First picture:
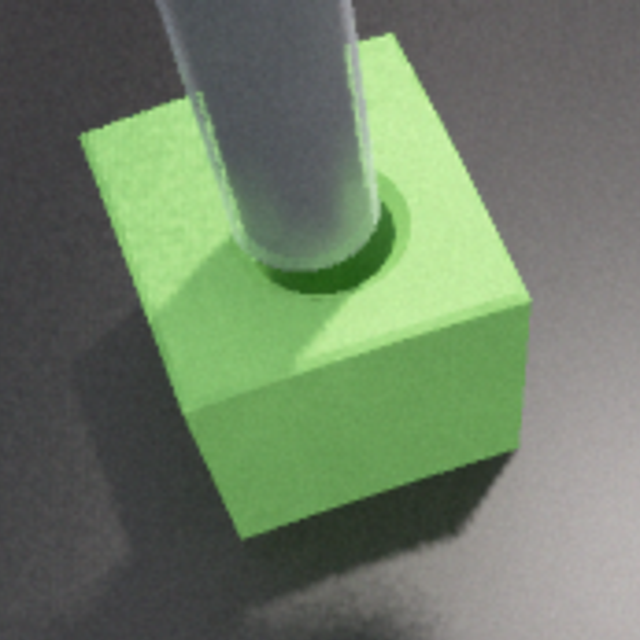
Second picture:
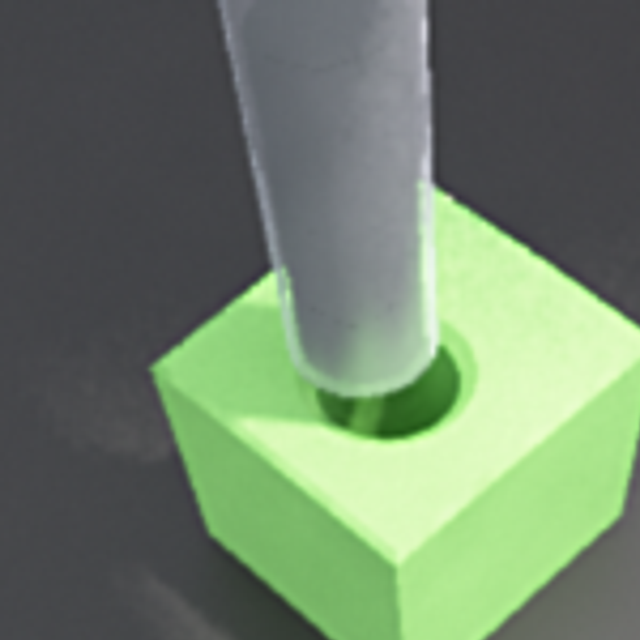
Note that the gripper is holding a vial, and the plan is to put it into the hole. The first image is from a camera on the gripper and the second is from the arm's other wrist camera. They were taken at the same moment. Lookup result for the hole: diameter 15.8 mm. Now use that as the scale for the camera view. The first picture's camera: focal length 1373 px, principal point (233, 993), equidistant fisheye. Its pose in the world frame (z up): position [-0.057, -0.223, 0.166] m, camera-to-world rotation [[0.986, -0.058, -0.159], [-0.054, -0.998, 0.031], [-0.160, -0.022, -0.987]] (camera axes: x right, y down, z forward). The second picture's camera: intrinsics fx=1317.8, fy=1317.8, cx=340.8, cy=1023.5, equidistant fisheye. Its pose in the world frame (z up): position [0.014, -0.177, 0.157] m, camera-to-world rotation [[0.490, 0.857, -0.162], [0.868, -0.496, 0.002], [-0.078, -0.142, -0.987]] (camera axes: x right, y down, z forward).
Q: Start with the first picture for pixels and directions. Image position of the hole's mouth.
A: (319, 226)
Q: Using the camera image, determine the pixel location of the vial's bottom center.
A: (304, 215)
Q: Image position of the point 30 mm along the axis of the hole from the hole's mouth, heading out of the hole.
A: (282, 51)
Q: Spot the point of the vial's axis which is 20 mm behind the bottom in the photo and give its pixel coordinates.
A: (278, 99)
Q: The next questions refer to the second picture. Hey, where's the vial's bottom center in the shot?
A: (363, 344)
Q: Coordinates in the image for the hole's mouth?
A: (387, 372)
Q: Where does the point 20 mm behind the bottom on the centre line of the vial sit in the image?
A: (348, 217)
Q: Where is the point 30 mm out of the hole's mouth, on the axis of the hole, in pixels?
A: (370, 181)
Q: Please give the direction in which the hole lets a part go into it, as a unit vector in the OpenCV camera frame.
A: [0.08, 0.14, 0.99]
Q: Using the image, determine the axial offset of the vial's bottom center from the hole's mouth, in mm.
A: 5.2 mm
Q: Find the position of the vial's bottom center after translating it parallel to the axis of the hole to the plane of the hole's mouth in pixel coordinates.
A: (366, 373)
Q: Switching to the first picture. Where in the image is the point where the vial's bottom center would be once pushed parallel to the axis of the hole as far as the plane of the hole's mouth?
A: (310, 241)
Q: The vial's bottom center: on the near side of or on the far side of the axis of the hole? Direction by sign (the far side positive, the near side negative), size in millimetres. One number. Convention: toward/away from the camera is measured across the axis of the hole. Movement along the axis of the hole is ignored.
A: -1.8
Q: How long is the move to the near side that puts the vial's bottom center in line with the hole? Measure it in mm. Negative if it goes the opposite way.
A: -1.8
